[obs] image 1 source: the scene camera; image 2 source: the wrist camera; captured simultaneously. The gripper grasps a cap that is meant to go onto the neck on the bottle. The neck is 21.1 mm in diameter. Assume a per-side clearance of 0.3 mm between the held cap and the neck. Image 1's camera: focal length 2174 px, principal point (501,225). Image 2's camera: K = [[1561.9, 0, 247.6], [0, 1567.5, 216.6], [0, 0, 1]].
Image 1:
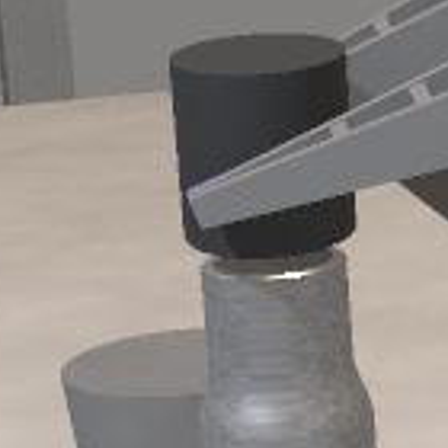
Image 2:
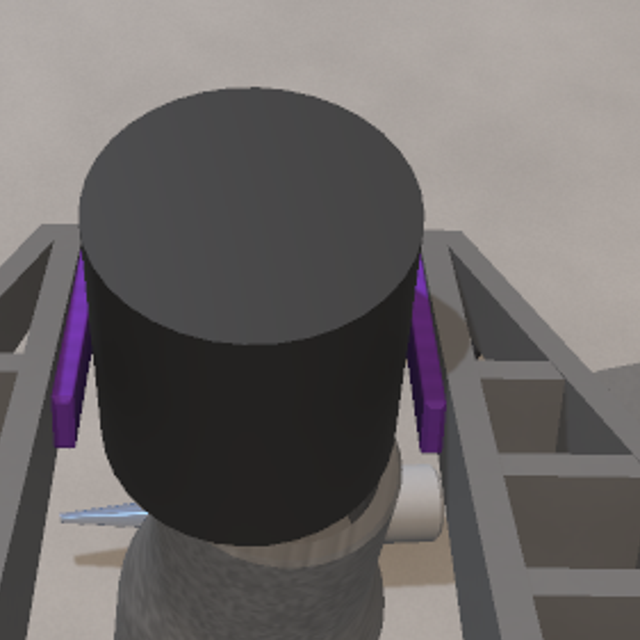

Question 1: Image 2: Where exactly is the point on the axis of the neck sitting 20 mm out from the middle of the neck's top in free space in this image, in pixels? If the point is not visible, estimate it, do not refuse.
(312,309)

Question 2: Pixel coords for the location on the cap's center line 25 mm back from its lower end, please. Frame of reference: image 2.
(251,217)

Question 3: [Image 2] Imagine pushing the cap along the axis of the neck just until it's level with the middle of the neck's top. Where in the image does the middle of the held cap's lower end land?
(242,450)

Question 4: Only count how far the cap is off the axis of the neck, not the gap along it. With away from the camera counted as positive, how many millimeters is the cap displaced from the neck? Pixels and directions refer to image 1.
-3.4 mm

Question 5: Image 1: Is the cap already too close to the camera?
Yes

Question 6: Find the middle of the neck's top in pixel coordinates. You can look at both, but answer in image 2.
(281,455)

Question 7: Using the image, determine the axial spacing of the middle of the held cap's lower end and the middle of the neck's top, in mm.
4.8 mm

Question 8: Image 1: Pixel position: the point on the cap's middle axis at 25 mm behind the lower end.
(258,61)

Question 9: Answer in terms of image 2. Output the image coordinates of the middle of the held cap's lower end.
(248,418)

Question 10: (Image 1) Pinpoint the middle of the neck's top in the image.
(273,258)

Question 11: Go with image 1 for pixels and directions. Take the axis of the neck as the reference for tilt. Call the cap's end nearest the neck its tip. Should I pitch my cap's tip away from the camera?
No.

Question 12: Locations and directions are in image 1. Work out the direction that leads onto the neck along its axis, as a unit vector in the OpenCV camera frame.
[0.05, 0.97, 0.22]

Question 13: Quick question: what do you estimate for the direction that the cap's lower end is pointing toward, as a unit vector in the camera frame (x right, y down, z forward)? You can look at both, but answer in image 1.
[0.04, 0.95, 0.31]

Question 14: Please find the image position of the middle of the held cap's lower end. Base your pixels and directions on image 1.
(270,231)

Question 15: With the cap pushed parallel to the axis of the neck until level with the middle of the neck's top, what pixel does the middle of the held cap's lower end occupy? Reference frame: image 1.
(273,264)

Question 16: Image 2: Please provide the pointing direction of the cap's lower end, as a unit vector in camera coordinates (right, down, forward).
[-0.01, 0.67, 0.74]

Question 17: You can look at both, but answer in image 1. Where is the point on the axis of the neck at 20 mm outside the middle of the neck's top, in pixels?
(262,122)
